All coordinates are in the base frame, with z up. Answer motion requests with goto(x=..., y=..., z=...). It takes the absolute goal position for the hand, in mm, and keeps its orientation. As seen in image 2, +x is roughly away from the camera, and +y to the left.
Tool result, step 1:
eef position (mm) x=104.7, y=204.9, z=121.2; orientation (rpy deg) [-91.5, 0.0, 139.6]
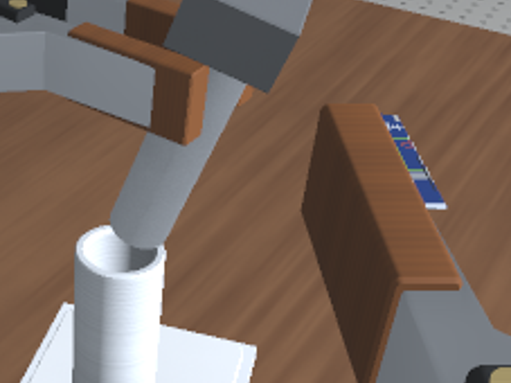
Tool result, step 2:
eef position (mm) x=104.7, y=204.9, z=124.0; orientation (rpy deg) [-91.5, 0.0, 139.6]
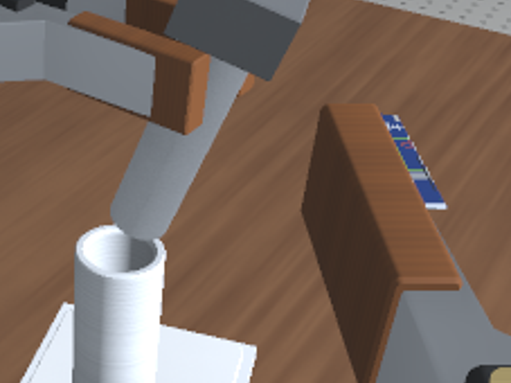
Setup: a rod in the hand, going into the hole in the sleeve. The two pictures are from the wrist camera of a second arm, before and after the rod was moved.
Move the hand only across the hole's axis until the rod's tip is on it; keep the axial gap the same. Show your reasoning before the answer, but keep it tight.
Now at x=104.7, y=204.9, z=124.0
Move by x=-2.4, y=4.6, z=0.0
x: 104.7 - 2.4 = 102.3
y: 204.9 + 4.6 = 209.5
z: 124.0 + 0.0 = 124.0
=> goto(x=102.3, y=209.5, z=124.0)
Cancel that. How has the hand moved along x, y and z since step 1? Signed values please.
x=0.0, y=0.0, z=2.8
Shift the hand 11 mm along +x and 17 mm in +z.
goto(x=115.7, y=204.9, z=141.0)
